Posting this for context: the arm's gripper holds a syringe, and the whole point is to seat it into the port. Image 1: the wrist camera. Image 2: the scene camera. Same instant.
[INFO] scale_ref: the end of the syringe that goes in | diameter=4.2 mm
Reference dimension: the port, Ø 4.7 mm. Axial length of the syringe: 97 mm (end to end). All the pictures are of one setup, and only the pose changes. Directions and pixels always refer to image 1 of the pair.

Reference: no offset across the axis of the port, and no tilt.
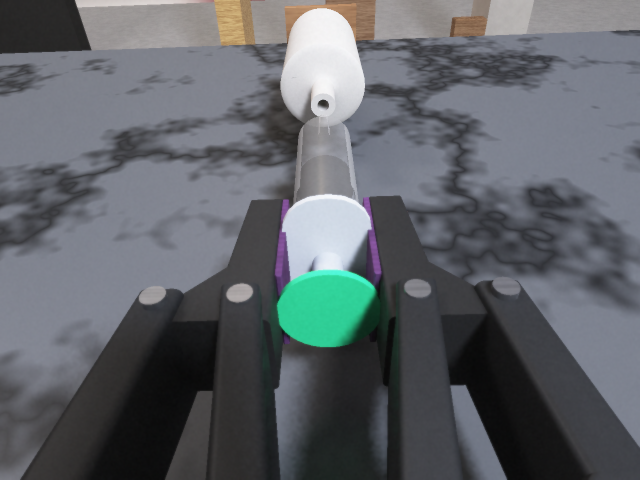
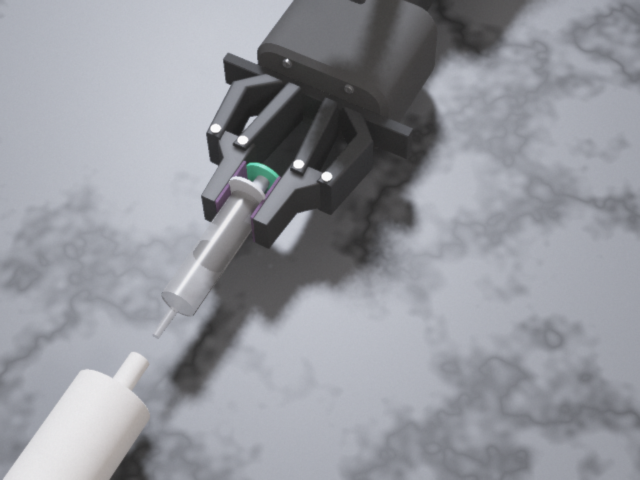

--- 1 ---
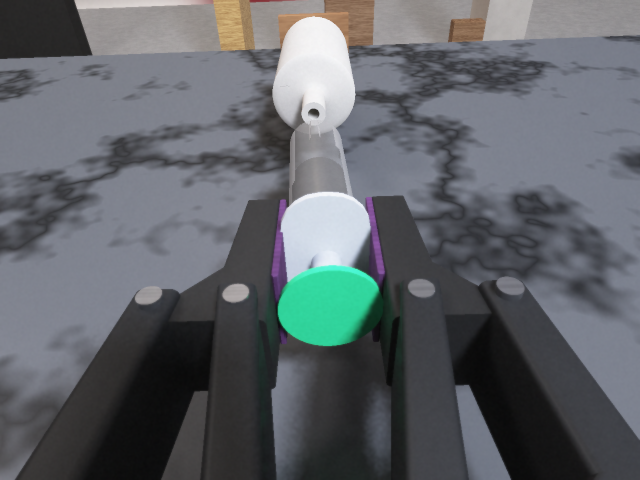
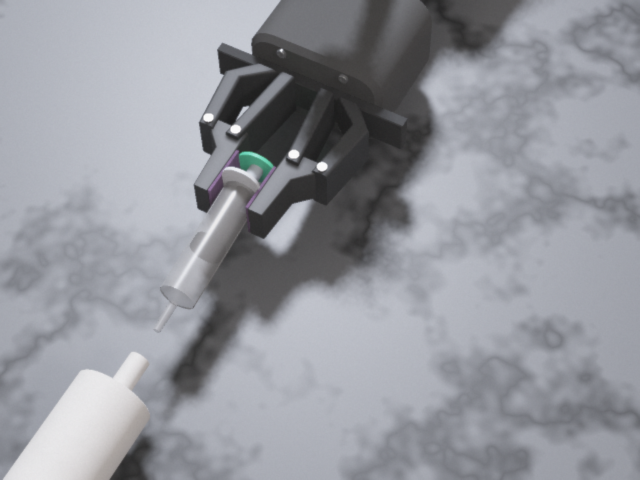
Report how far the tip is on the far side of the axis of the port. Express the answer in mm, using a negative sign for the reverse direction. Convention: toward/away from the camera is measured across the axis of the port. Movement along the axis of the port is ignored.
-2.1
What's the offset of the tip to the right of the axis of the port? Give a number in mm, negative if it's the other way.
0.2
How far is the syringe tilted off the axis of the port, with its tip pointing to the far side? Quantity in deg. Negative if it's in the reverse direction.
2
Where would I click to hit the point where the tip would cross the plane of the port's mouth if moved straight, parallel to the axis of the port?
[314, 108]
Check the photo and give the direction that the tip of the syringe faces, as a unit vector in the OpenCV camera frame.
[-0.05, -0.59, 0.80]

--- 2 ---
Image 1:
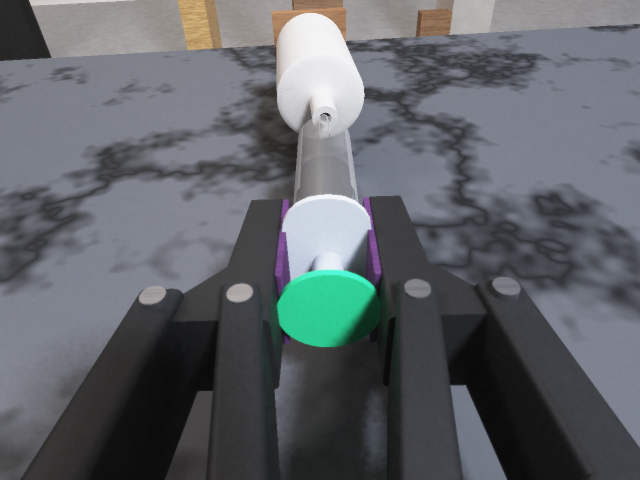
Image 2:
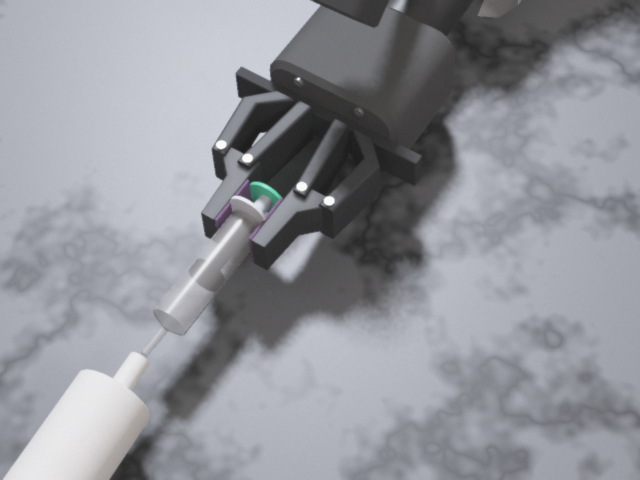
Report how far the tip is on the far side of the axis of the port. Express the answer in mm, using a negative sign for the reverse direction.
-1.3
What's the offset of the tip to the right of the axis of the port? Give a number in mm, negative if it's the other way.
-0.6
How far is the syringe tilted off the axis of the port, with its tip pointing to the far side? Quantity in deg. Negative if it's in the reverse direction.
1
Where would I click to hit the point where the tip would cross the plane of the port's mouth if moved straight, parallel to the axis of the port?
[323, 115]
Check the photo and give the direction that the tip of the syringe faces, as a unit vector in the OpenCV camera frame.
[0.00, -0.62, 0.79]

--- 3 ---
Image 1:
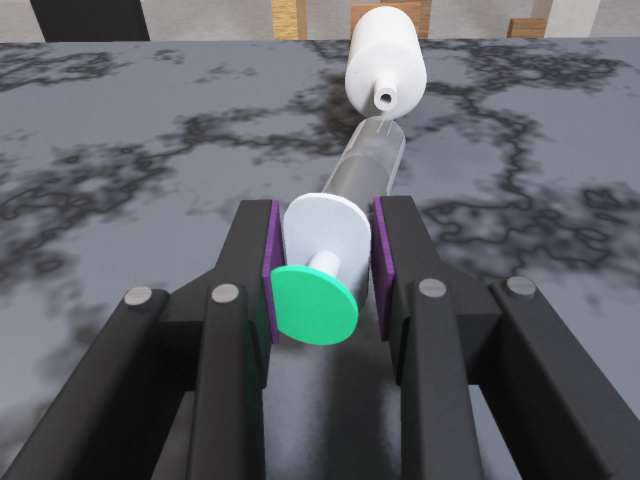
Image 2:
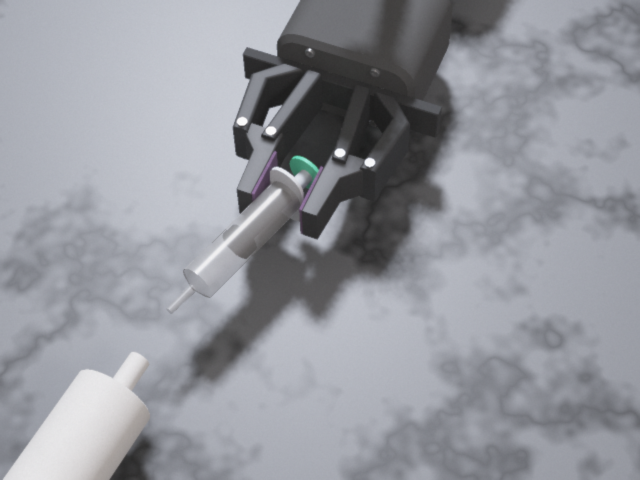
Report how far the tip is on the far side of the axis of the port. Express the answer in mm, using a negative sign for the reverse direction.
-2.2
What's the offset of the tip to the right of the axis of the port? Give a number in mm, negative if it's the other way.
0.8
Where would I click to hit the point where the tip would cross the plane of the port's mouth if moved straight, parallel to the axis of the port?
[387, 93]
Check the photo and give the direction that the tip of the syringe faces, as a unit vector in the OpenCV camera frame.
[0.29, -0.60, 0.75]

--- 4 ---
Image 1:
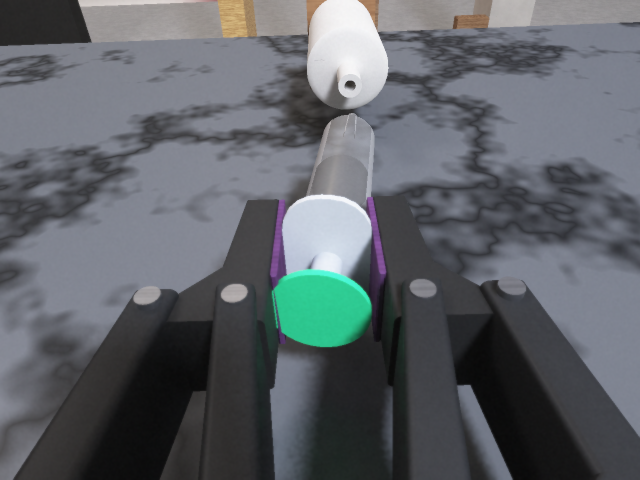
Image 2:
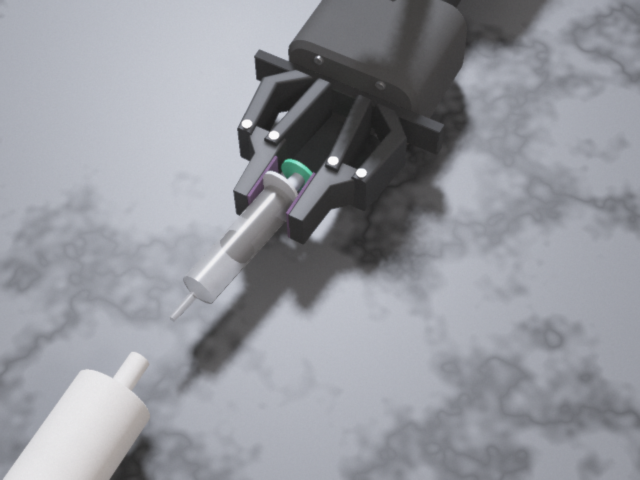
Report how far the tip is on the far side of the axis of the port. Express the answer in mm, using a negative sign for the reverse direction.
2.9
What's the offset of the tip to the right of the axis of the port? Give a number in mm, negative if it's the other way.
-1.1
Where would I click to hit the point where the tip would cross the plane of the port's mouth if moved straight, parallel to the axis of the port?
[348, 93]
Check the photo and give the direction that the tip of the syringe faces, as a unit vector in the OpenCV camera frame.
[0.13, -0.62, 0.78]

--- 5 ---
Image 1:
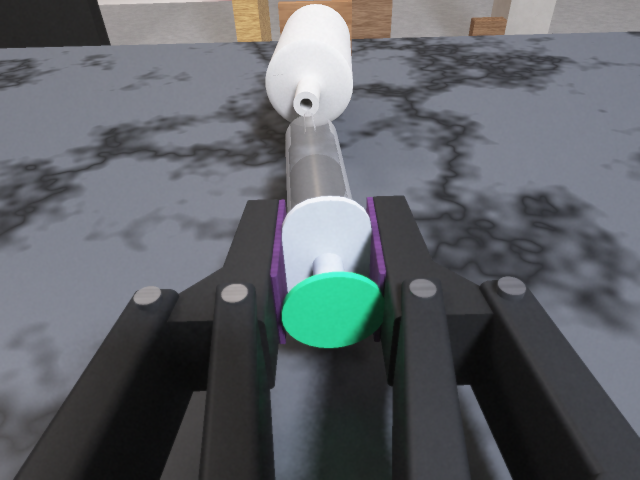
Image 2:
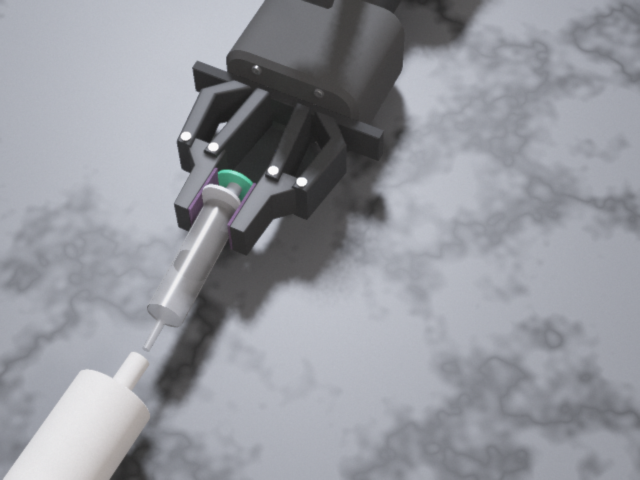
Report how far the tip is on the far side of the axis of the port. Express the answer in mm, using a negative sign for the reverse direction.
1.8
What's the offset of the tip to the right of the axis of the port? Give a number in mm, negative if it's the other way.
1.4
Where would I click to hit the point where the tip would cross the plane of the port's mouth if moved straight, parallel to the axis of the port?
[309, 109]
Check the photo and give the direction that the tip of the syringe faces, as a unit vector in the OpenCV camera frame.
[-0.07, -0.63, 0.77]
